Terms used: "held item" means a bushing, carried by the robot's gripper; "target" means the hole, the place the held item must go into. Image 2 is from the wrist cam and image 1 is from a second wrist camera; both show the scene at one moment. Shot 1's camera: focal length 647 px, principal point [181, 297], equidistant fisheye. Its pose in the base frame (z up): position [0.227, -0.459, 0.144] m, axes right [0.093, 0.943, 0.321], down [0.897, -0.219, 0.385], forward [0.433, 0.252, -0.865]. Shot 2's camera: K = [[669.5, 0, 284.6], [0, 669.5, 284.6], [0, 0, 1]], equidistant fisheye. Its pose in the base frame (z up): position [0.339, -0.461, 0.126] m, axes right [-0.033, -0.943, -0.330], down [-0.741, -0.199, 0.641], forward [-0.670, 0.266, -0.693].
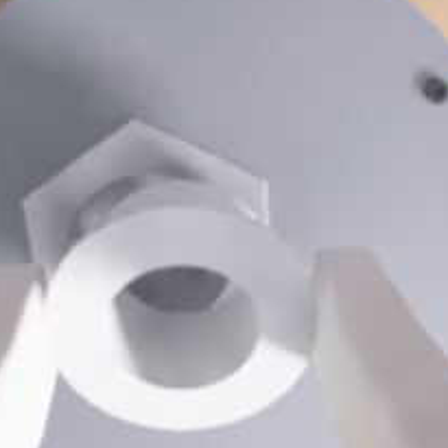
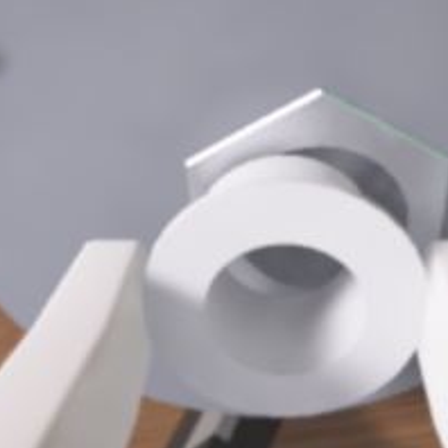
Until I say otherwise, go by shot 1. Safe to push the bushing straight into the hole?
No. Swing the bushing's back end 8° closer to the camera, pivoting on its leading end. Shift the bushing 5.8 mm left and 1.1 mm farther from the camera. Then guide it straight in.
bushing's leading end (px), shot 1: [181, 259]
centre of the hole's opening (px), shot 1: [149, 255]
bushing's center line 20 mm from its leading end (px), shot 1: [181, 328]
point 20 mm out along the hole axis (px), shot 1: [143, 304]
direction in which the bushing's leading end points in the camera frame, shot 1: [0.00, -0.56, 0.83]
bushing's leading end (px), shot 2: [285, 239]
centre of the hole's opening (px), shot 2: [319, 223]
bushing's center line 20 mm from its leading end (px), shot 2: [285, 309]
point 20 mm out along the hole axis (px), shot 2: [323, 304]
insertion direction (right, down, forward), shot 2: [0.01, -0.67, 0.74]
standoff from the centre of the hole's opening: 3.9 mm
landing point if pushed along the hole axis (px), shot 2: [285, 225]
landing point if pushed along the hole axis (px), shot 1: [181, 251]
